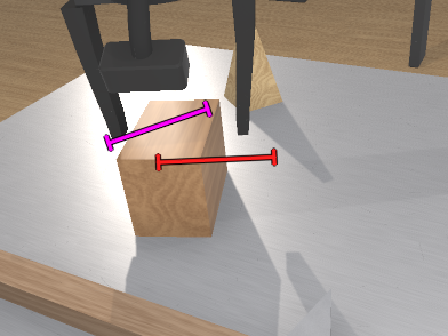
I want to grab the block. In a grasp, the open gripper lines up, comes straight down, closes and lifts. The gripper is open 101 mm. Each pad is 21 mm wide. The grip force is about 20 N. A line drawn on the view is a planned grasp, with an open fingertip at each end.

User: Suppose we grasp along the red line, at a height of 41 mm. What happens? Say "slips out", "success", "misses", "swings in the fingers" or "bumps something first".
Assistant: bumps something first
